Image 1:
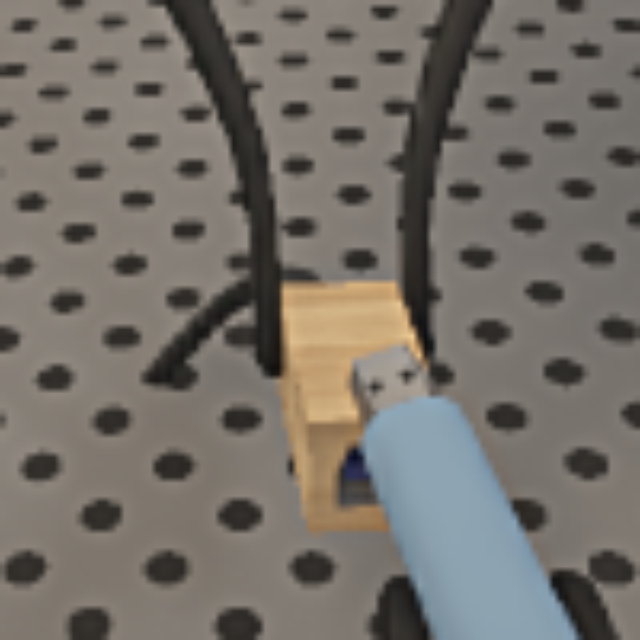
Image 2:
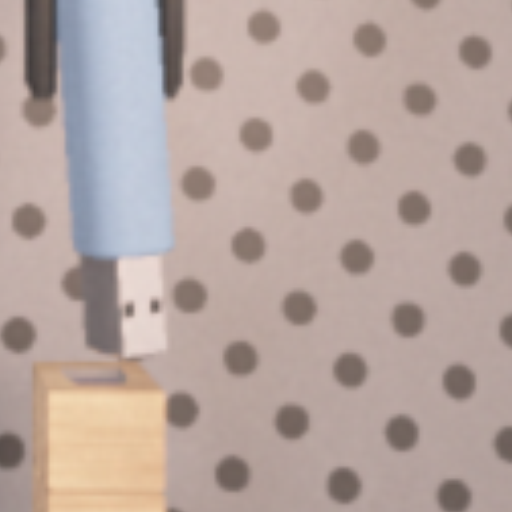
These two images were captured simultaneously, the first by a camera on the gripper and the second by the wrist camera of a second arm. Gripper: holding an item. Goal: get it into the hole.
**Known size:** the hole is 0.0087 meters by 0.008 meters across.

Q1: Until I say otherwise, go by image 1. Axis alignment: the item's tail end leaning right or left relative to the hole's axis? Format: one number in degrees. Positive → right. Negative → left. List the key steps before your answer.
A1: Tip at (386, 378)
30 mm back along its center line: (473, 571)
If it were straight, that would be at (448, 566)
The difference has a component of 22.6 px right
At about 11.52 px/mm, that's 22.6 / 11.52 = 2.0 mm
Its tail end leans asin(2.0 / 30) = 4° that way, so its tip points left
So: +4
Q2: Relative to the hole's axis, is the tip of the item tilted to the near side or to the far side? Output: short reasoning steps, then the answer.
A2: If it were straight, the item would be seen about 33° from end-on
It's seen about 36° from end-on
Its tail end leans 36 - 33 = 3° to the far side, so its tip points to the near side
So: near side
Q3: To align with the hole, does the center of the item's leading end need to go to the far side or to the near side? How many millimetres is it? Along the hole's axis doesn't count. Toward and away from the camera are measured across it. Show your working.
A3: Image 1: tip at (386, 378), hole at (376, 475)
Image 2: tip at (129, 349), hole at (95, 375)
Let g be the gap along the axis, d the offset away from image 1's camera, and s the offset to the right in image 1
s ≈ 4.1 mm
In image 1 it looks -8.9 mm out along the axis: 0.58 g + 0.81 d - 0.01 s = -8.9
In image 2 it looks 3.3 mm out along the axis: 0.96 g + 0.24 d - 0.12 s = 3.3
Solving: g = 8.1 mm, d = -16.8 mm
So: 16.8 mm to the far side
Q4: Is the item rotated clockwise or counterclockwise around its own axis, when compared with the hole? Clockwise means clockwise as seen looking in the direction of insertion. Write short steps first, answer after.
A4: Across its tip, its midline runs from (350, 391) to (423, 366)
Matched to the hole, that would run from (348, 382) to (424, 375)
So it's rolled about 16° counterclockwise
So: counterclockwise
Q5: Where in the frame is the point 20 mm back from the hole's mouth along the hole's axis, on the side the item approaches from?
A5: (410, 595)
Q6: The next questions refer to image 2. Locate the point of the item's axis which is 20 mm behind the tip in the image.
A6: (118, 184)
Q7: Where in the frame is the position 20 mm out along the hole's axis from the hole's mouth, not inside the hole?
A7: (96, 229)
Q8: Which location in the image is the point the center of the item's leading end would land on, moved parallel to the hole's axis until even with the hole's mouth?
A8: (129, 416)
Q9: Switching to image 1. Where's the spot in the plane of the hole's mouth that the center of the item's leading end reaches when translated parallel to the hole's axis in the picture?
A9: (373, 338)
